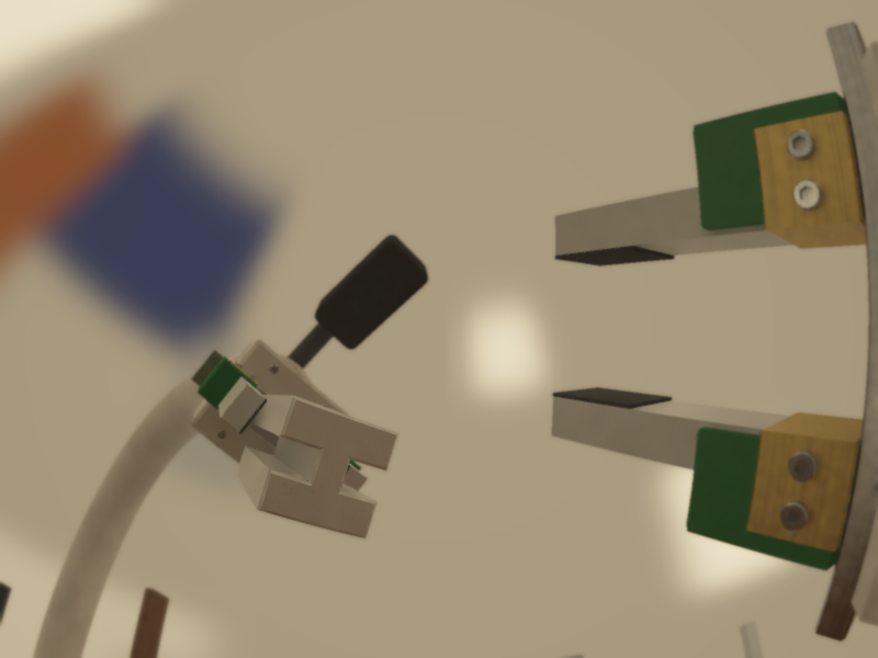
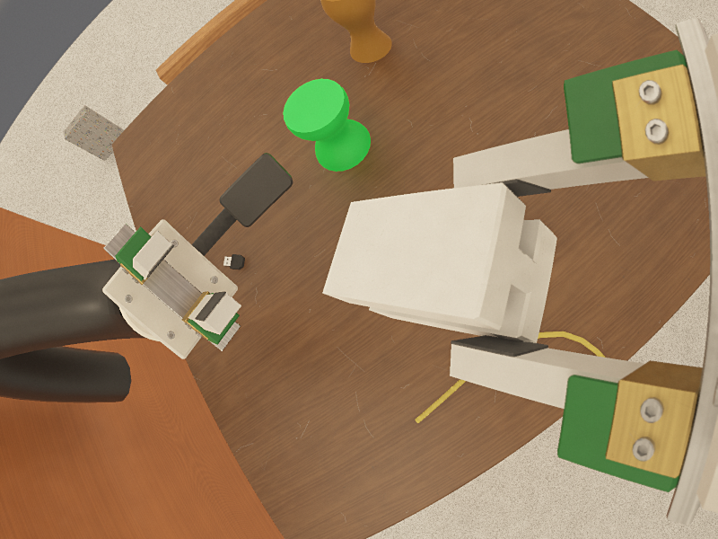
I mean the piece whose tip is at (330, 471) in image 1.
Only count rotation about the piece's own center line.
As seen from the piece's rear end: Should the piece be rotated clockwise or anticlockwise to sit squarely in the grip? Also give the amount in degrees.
19° anticlockwise
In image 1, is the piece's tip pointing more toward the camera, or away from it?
Toward
